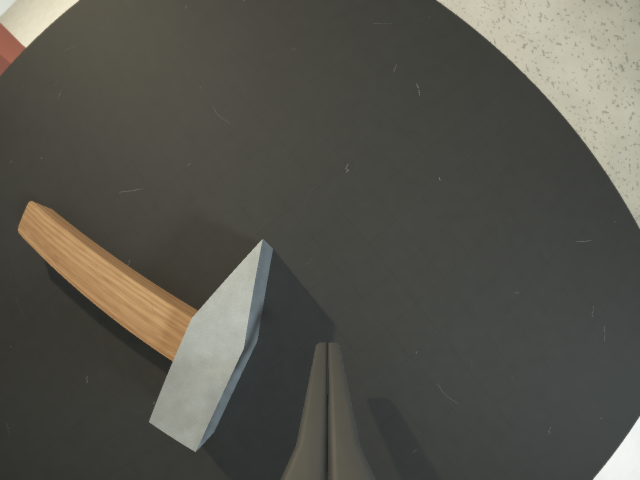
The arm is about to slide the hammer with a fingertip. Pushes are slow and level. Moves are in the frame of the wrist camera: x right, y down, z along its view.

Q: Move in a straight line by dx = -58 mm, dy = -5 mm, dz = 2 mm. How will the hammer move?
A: It slides, and turns counterclockwise by about 15° (seen from above).

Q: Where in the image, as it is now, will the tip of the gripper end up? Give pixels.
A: (209, 331)

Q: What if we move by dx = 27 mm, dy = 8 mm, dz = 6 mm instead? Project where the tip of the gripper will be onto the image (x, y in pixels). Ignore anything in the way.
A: (381, 355)
